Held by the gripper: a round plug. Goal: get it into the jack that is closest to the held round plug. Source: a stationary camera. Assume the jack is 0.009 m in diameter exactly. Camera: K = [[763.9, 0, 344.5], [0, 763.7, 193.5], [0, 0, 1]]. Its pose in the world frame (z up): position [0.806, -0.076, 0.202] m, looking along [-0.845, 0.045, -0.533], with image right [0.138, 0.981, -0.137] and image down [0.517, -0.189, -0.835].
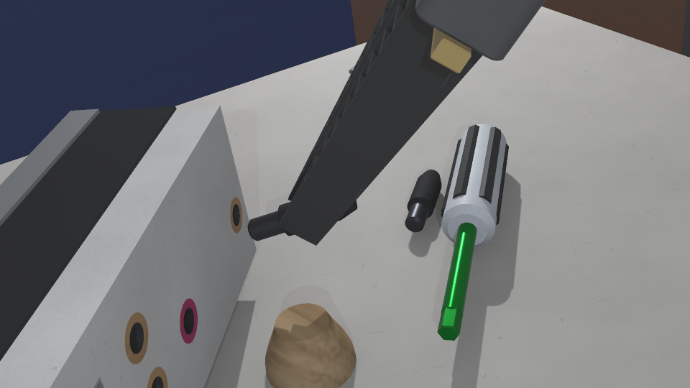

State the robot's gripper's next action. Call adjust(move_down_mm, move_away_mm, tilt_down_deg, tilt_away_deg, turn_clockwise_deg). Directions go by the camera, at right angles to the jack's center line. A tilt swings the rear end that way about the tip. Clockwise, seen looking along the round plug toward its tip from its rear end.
adjust(-6.4, 14.8, 15, 3, 0)

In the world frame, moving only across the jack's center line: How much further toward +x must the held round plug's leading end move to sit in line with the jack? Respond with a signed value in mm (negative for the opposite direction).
-15.2

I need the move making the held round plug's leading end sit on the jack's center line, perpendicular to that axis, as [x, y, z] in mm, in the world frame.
[-15.2, 4.4, -3.2]

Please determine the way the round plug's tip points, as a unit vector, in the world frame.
[-0.16, -0.96, -0.23]

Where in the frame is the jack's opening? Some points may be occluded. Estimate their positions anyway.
[236, 215]

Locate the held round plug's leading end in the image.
[251, 231]

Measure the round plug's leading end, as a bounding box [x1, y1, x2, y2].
[247, 223, 254, 238]

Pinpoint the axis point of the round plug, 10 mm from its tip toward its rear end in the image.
[275, 223]

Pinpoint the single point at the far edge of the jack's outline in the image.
[239, 215]

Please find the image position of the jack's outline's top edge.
[235, 203]

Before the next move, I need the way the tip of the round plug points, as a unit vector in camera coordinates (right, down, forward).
[-0.93, 0.29, 0.22]

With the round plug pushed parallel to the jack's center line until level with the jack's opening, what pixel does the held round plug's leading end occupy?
[223, 232]
